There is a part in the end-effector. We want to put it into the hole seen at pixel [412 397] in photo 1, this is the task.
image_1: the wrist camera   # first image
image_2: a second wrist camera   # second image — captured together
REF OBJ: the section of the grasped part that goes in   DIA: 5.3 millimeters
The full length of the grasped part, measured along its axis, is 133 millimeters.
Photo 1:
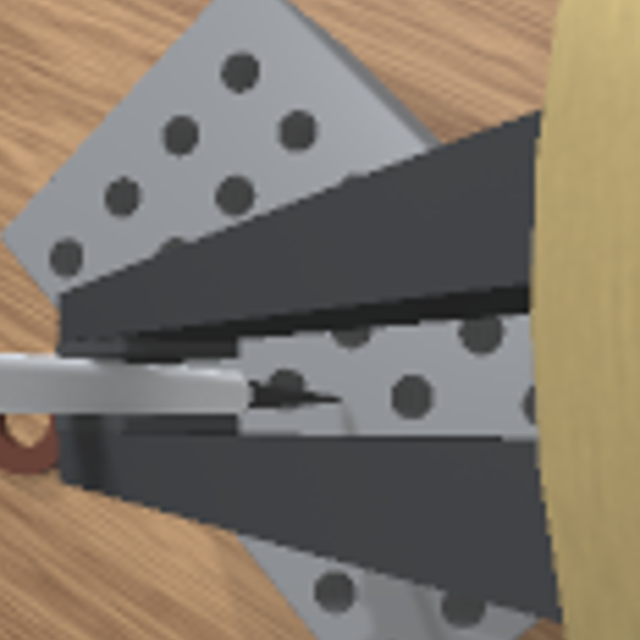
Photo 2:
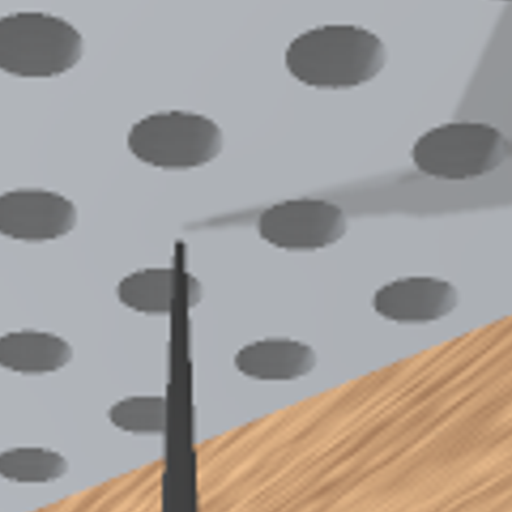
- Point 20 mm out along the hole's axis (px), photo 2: (175, 324)
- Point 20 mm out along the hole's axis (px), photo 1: (383, 395)
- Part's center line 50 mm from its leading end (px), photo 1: (243, 394)
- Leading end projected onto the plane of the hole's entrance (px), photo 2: (179, 228)
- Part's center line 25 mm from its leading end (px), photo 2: (179, 471)
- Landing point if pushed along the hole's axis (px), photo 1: (341, 399)
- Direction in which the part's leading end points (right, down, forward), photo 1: [0.49, 0.00, 0.87]
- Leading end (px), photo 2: (179, 243)
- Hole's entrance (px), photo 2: (175, 140)

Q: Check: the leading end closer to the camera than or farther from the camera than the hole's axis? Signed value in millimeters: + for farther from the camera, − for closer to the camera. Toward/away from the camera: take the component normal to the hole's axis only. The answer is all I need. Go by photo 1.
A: 14.7

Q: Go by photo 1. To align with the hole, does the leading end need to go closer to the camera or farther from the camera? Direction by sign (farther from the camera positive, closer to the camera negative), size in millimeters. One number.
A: -14.7

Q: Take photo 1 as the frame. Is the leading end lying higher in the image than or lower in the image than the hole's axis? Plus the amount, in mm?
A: Lower, 1.3 mm

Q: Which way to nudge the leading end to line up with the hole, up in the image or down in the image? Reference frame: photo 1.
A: Up
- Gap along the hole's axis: 1.8 mm
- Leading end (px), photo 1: (338, 399)

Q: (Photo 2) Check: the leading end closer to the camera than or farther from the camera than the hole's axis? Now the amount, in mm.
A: Farther, 14.8 mm

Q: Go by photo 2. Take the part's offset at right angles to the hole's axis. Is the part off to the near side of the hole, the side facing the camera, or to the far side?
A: far
